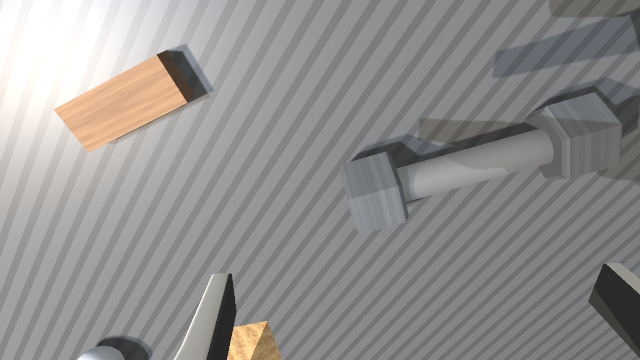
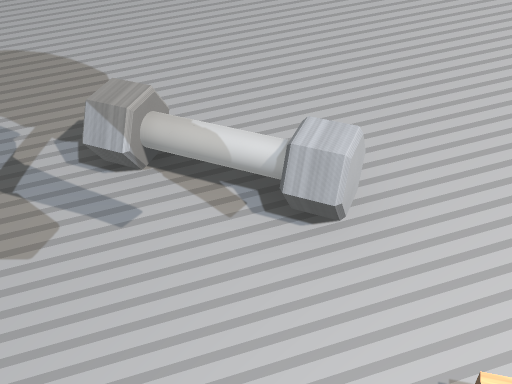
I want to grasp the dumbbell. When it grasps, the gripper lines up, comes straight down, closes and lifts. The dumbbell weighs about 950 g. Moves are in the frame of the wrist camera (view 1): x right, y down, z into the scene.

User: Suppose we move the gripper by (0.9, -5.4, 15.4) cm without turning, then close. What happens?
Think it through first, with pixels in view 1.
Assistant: Open fingertips: (296, 150) and (451, 147)
Their height above the table: 1.3 cm
Way in: a finger hits the dumbbell at (468, 170).
Answer: A finger hits the dumbbell on the way in.
